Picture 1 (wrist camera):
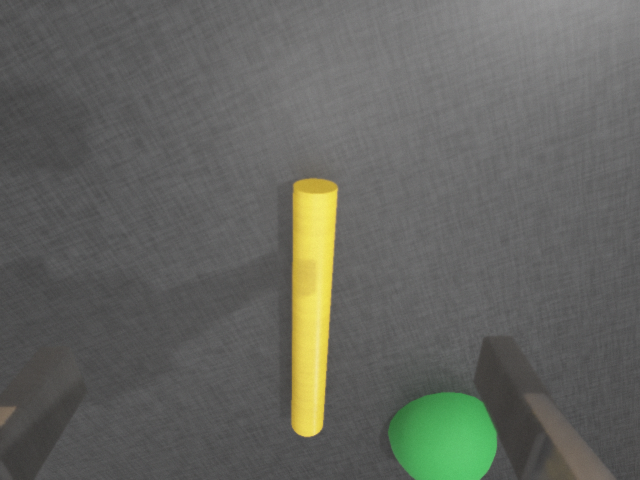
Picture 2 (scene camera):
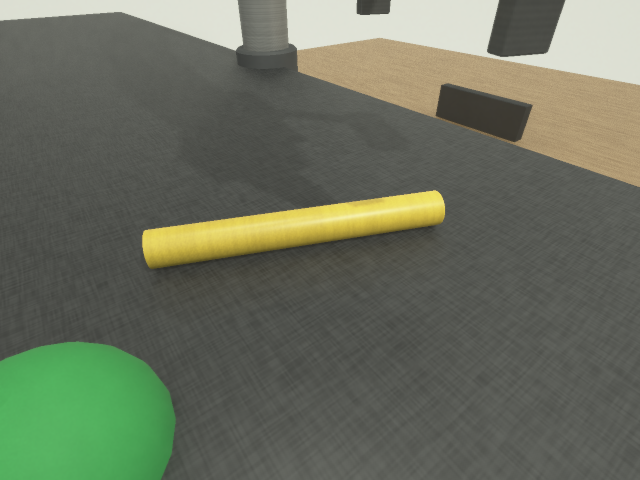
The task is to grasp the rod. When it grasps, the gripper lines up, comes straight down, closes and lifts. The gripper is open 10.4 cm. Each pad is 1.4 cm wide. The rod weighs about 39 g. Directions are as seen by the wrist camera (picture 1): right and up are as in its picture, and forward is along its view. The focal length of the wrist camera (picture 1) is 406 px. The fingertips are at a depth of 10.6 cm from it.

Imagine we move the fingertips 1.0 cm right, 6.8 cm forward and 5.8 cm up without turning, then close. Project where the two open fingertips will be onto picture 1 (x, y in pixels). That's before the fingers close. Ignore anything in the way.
(198, 183) and (440, 178)

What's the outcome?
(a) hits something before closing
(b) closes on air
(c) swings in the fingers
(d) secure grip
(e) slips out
d

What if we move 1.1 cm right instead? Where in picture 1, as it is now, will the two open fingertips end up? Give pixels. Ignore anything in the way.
(123, 369) and (520, 359)

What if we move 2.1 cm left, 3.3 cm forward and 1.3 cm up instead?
(75, 300) and (379, 293)
